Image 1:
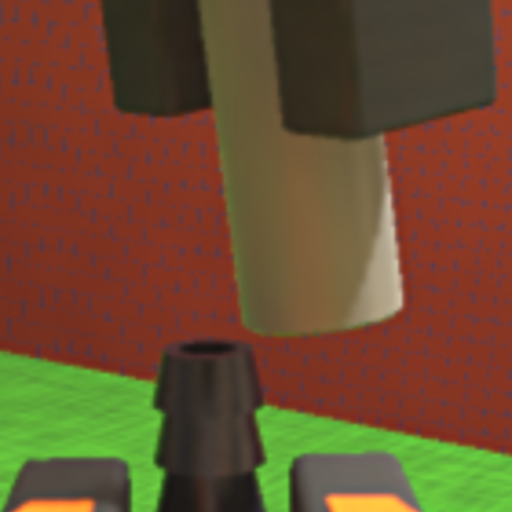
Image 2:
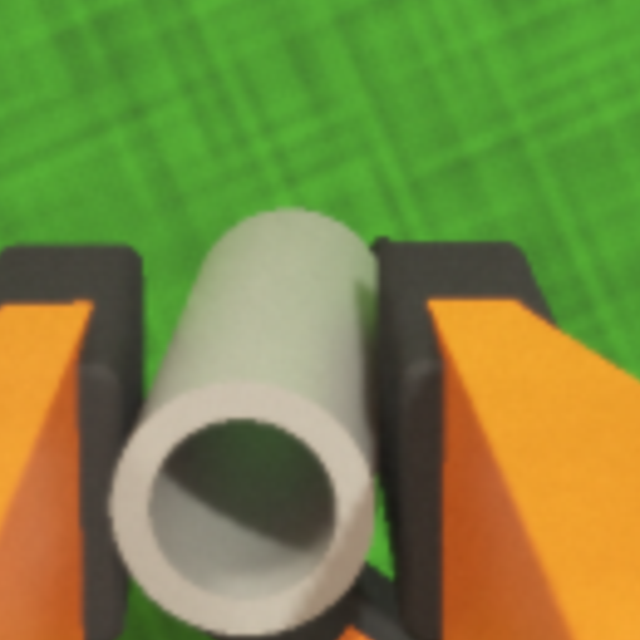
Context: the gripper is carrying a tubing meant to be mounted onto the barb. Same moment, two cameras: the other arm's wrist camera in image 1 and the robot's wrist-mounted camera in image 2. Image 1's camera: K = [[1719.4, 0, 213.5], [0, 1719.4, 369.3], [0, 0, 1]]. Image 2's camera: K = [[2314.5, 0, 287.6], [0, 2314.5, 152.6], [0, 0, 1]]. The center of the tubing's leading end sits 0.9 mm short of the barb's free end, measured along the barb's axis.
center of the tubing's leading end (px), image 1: (323, 315)
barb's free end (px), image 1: (207, 348)
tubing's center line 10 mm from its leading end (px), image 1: (308, 199)
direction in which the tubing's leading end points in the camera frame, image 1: [0.14, 0.96, 0.24]
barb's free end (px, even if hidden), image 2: (294, 470)
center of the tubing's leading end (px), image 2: (291, 303)
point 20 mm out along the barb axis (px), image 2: (299, 538)
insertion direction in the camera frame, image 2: [-0.01, -0.08, 1.00]
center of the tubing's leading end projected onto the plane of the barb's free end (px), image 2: (290, 301)
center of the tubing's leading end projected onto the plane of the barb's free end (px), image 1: (323, 326)
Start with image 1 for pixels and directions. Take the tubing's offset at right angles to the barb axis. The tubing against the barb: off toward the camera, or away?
away
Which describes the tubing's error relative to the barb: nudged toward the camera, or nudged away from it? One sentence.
It's nudged away from the camera.
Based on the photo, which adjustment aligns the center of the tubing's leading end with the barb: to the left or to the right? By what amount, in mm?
left, 10 mm
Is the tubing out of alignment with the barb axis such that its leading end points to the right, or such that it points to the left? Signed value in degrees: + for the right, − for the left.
7
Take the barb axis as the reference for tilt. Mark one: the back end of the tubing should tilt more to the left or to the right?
right
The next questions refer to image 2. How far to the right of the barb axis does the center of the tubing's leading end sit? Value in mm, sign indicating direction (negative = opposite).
0
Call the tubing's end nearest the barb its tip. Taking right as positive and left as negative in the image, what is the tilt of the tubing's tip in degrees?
4°
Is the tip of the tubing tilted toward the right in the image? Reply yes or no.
yes
